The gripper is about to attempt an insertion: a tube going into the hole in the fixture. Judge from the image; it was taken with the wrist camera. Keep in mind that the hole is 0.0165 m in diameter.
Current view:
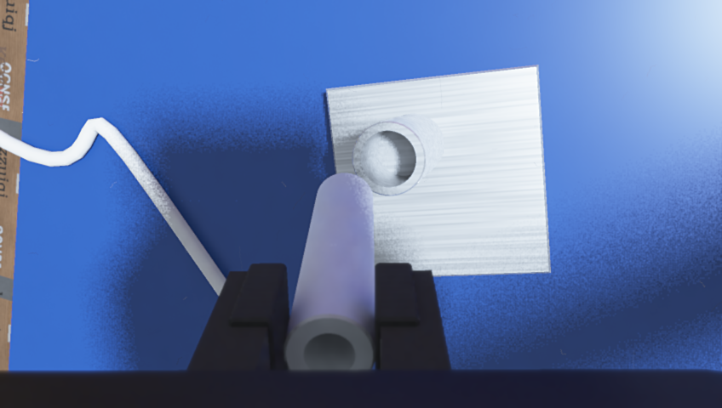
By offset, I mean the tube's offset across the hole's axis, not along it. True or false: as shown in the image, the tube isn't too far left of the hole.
False
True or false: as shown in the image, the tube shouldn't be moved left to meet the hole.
True
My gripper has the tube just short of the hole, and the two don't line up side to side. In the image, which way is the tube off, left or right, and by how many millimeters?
Left, 11 mm
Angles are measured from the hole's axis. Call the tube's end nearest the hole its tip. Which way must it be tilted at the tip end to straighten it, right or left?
right
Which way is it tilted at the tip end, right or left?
left
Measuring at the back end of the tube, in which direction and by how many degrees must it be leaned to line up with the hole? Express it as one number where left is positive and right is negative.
+13.5°
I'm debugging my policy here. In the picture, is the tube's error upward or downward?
Downward
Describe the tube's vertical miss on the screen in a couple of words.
Too far down
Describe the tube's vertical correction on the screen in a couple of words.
Move it up
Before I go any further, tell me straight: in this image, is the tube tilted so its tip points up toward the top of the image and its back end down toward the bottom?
Yes
